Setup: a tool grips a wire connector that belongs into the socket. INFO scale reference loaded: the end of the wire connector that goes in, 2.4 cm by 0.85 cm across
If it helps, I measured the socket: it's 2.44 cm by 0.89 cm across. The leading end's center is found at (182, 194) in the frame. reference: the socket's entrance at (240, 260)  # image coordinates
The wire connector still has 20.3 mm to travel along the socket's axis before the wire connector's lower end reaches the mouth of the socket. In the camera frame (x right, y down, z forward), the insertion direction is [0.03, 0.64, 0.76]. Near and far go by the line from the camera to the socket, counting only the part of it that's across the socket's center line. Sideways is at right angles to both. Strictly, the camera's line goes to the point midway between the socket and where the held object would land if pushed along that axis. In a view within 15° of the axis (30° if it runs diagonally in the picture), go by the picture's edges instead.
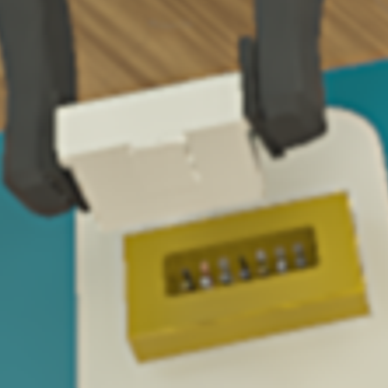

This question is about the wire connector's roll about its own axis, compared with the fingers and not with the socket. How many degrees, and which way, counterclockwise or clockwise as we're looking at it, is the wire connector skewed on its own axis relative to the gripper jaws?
5 degrees counterclockwise

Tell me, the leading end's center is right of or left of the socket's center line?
Left

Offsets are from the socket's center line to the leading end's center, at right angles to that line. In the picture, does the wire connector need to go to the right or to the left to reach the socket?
It needs to go to the right.

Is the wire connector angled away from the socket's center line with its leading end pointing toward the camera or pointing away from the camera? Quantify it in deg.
0°

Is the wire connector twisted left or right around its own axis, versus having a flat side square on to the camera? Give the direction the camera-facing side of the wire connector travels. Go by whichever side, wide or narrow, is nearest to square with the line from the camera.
Left

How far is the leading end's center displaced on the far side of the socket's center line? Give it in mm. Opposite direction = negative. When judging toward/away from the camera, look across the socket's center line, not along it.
-1.0

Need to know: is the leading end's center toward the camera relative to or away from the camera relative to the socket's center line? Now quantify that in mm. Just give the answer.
1.0 mm toward

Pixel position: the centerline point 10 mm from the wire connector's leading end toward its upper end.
(165, 149)

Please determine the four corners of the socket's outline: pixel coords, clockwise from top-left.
(161, 254), (314, 223), (320, 266), (164, 299)

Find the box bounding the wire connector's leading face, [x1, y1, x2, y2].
[98, 156, 267, 234]

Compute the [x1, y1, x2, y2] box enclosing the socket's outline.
[161, 223, 320, 299]

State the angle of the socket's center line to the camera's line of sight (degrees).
39

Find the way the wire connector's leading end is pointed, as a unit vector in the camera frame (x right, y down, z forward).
[0.03, 0.64, 0.76]

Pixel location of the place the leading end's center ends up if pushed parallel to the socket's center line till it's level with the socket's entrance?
(213, 275)

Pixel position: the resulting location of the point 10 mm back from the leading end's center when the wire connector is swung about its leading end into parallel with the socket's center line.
(165, 149)
